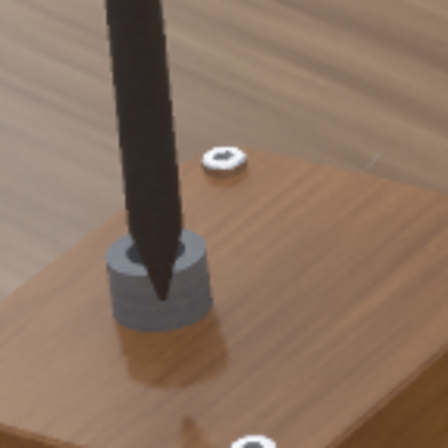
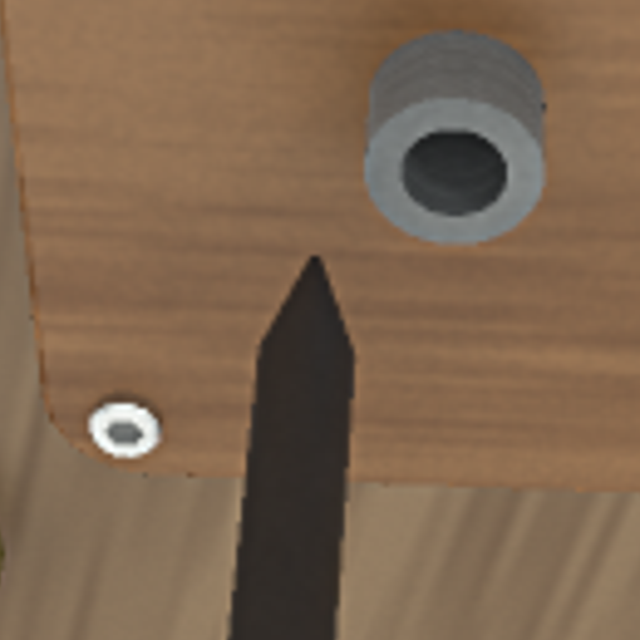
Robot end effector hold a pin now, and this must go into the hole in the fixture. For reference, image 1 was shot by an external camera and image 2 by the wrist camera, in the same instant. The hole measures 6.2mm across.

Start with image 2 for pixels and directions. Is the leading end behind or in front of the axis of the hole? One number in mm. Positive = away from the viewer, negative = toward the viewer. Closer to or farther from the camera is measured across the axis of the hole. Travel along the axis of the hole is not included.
+7.1

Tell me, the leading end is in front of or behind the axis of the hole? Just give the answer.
behind

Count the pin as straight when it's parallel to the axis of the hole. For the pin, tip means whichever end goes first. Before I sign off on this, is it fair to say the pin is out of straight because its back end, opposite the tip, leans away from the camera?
Yes

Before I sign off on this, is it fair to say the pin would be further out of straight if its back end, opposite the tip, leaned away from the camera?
Yes
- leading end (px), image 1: x=162, y=298
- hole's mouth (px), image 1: x=155, y=251
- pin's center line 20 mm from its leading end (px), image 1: x=145, y=124
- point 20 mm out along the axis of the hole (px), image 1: x=133, y=78
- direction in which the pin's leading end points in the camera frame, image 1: [0.08, 0.92, 0.38]
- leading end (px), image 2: x=315, y=261
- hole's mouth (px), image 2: x=454, y=173
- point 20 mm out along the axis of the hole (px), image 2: x=445, y=406
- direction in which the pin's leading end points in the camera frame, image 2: [0.00, -0.75, 0.66]
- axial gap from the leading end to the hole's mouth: 0.2 mm
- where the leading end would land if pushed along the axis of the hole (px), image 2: x=315, y=259
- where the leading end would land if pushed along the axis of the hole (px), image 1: x=163, y=300

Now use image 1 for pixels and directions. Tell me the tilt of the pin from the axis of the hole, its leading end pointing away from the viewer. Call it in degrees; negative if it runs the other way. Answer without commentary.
+1
